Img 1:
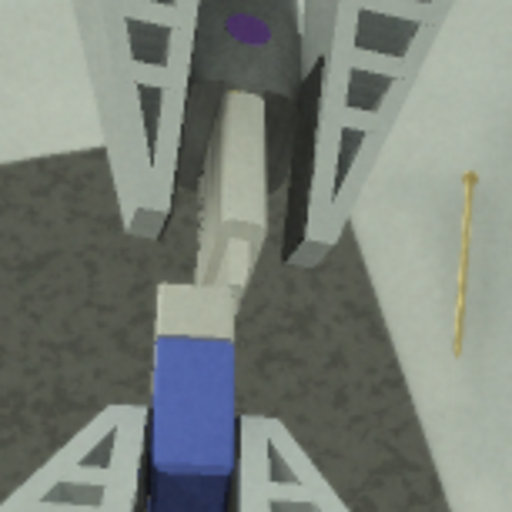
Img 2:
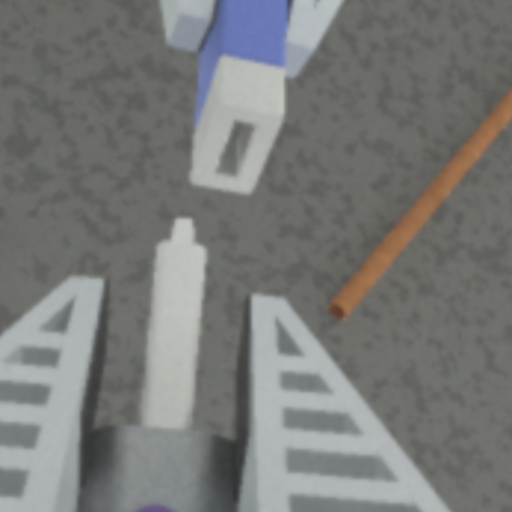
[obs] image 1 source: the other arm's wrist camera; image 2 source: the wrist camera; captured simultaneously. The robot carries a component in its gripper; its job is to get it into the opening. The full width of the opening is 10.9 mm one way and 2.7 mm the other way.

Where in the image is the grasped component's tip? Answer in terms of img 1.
[229, 306]
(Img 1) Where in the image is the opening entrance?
[191, 335]
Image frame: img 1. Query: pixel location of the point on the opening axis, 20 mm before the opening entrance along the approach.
[193, 208]
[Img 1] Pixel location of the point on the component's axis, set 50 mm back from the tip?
[232, 43]
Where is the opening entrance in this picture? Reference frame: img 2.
[235, 151]
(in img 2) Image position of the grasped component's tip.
[182, 236]
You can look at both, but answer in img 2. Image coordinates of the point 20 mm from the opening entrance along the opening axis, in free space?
[226, 295]
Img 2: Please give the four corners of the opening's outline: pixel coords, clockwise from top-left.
[234, 122], [256, 126], [235, 179], [214, 175]
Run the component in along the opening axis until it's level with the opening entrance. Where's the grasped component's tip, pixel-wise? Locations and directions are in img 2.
[187, 170]
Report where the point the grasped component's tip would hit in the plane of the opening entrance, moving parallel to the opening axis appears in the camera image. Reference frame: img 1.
[229, 369]
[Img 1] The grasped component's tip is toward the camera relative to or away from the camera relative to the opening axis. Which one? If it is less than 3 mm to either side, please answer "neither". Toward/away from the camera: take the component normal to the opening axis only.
away
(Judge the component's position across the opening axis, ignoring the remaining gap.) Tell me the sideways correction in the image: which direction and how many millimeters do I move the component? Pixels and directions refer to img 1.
Left, 4.4 mm
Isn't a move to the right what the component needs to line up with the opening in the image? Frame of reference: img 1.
No
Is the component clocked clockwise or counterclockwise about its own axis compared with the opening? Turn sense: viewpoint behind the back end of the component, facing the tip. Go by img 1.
counterclockwise
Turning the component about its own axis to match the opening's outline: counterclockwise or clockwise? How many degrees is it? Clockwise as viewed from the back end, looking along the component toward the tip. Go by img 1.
clockwise, 8°
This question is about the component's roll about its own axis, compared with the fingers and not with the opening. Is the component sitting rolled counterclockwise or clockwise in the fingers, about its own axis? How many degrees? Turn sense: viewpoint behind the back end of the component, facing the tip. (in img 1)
0°
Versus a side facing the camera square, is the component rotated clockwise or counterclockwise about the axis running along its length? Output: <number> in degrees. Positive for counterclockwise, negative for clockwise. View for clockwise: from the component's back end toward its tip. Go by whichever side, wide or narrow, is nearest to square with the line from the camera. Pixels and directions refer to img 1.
+13
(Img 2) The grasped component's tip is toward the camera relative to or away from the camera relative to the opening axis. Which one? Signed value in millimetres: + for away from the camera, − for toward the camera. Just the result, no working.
+4.6
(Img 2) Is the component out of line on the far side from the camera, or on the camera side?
On the far side from the camera, 4.6 mm.
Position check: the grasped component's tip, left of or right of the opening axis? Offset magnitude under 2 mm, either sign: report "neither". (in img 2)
left
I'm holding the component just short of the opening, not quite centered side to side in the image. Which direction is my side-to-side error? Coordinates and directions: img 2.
Leftward.
